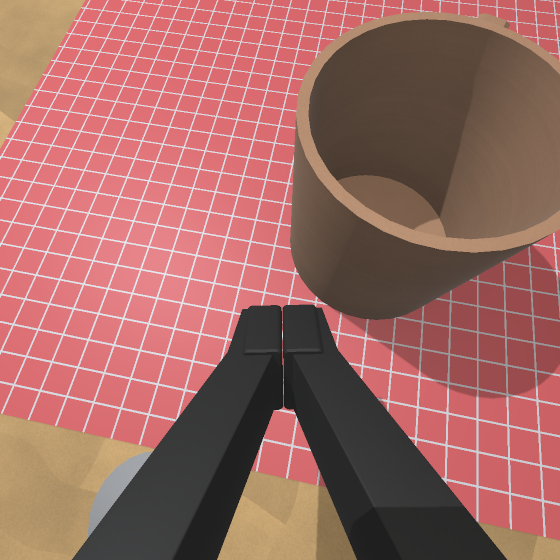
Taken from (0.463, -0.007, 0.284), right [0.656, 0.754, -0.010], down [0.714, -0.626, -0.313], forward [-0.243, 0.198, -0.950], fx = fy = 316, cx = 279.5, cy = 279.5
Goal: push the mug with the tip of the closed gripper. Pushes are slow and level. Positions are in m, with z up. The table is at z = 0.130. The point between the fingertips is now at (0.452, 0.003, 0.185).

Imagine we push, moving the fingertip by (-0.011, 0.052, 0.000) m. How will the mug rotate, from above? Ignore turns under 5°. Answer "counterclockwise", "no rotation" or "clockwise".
no rotation

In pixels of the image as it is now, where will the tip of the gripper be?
(373, 213)

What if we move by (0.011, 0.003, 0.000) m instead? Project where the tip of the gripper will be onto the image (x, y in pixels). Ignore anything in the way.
(313, 355)

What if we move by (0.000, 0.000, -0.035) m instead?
(283, 346)

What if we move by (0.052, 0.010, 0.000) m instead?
(432, 452)

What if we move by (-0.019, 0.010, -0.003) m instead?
(267, 274)
